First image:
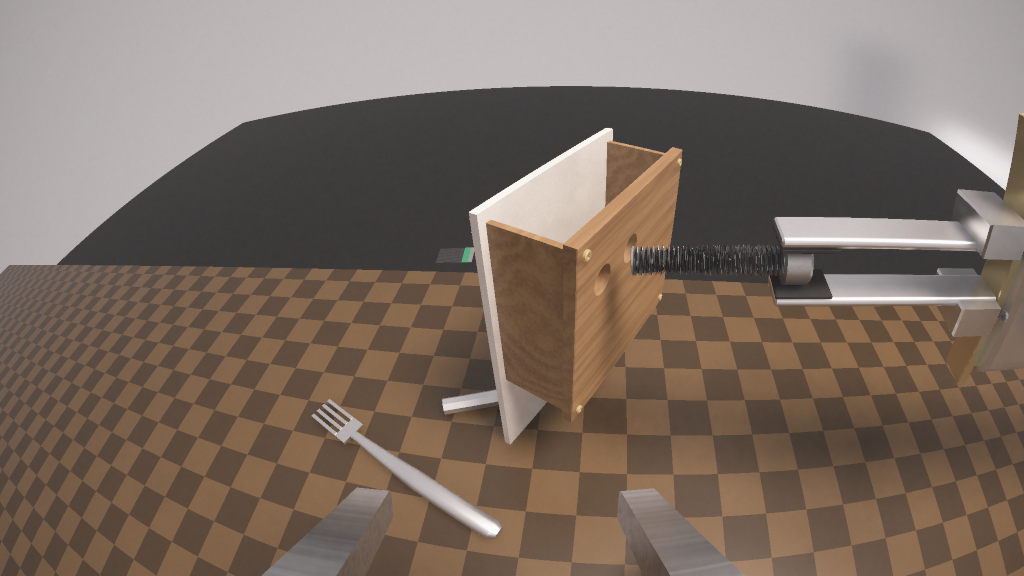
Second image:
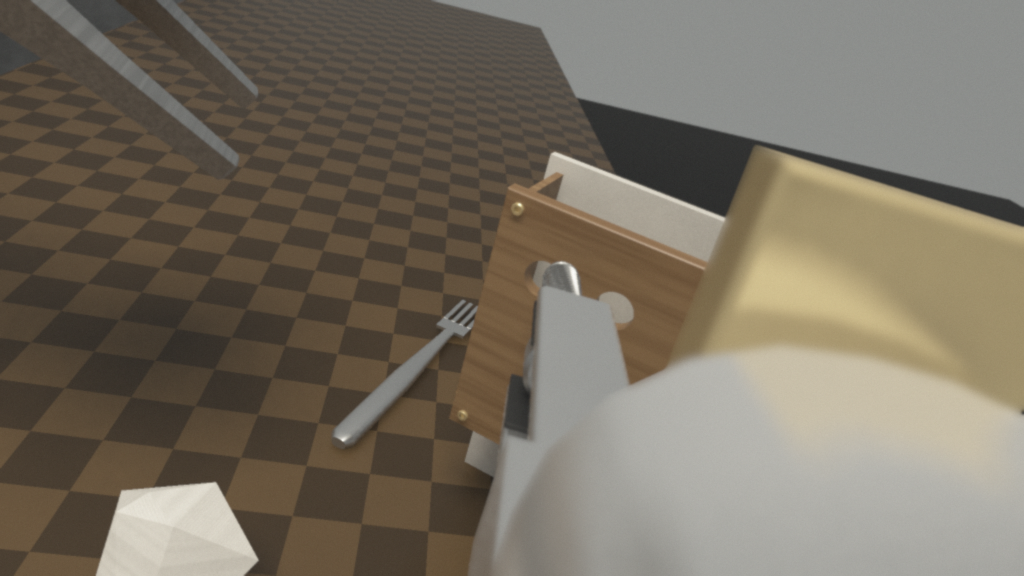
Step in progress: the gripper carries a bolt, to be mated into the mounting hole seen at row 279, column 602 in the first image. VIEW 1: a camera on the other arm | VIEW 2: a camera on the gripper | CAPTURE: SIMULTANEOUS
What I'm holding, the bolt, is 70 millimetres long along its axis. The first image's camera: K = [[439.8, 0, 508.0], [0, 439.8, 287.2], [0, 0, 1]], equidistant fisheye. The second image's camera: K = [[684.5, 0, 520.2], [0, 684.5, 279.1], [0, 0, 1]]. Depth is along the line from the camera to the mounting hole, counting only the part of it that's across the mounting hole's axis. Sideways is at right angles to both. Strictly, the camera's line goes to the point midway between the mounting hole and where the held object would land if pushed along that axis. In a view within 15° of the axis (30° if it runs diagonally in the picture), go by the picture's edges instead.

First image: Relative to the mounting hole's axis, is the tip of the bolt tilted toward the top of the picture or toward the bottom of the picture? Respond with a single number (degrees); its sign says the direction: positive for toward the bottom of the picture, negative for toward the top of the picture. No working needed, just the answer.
20

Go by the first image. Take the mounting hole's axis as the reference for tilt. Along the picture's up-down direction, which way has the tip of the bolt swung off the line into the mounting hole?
Downward

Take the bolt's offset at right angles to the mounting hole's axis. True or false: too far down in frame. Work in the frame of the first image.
False

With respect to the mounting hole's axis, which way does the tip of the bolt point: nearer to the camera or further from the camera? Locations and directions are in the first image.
nearer

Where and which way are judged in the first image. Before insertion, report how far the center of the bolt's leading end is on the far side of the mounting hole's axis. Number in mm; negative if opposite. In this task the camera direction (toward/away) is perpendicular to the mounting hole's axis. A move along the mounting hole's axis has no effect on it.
2

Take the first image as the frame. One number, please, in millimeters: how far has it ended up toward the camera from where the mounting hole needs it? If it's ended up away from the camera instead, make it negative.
-2 mm
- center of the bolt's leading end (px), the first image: (632, 260)
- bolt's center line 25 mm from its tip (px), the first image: (696, 260)
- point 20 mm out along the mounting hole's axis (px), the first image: (649, 297)
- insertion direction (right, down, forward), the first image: [-0.79, -0.34, 0.52]
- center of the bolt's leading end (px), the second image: (561, 278)
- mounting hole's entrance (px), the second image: (542, 279)
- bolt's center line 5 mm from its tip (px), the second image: (561, 283)
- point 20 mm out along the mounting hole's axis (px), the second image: (518, 302)
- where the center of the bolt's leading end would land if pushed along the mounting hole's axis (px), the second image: (570, 270)
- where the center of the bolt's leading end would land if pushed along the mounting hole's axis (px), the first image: (613, 254)
